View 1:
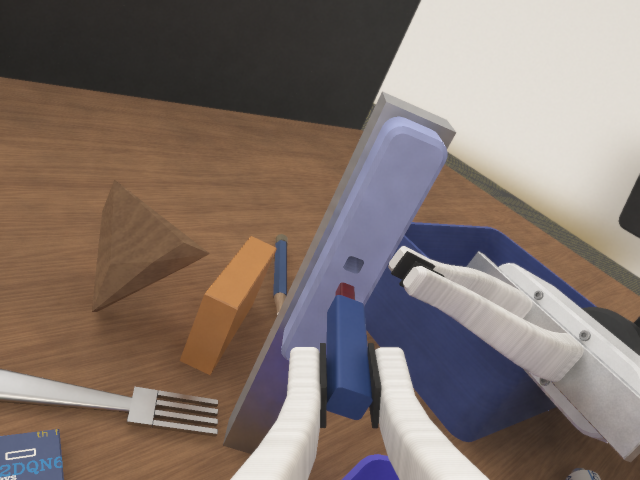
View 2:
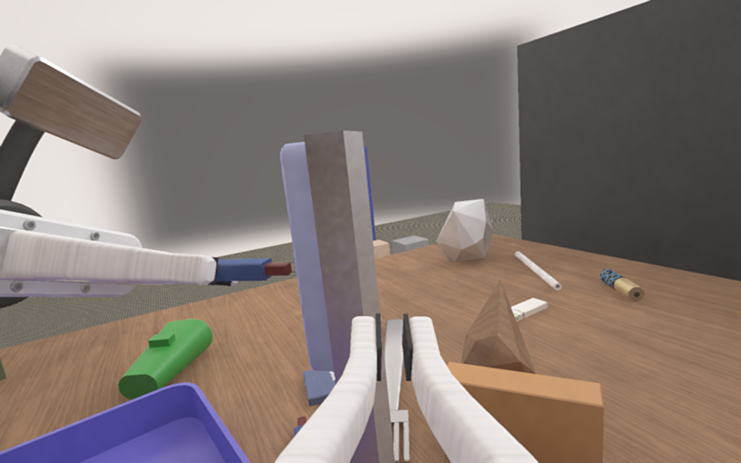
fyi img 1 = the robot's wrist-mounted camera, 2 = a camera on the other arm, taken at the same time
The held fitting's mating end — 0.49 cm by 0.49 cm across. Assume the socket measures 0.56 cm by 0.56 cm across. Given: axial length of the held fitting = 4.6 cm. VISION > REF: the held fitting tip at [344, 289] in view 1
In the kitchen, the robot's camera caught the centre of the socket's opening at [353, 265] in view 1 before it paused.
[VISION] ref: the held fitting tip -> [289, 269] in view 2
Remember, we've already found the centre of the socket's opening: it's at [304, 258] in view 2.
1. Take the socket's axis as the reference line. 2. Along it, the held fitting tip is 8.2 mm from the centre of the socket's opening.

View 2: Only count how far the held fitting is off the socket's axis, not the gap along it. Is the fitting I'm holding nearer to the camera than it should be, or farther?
It's farther than it should be.

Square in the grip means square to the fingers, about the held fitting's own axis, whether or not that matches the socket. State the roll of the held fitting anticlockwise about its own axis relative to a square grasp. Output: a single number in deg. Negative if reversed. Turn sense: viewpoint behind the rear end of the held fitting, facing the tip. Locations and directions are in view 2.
-22

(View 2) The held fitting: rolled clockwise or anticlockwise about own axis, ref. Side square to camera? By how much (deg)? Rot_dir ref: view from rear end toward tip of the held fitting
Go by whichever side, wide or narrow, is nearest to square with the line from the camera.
Can't tell exactly from this view: somewhere between 39 degrees clockwise and 2 degrees anticlockwise. A closer look or another angle would help.
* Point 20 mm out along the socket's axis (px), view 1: [356, 301]
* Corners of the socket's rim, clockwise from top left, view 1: [349, 255], [365, 261], [358, 274], [342, 268]
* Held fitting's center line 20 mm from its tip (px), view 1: [346, 330]
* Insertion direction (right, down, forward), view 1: [0.03, -0.47, 0.88]
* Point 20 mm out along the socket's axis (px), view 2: [261, 259]
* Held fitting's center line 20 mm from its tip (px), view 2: [247, 269]
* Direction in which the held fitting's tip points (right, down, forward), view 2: [0.96, -0.04, -0.27]
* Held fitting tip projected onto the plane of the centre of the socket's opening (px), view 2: [306, 268]
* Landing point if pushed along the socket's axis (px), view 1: [344, 275]
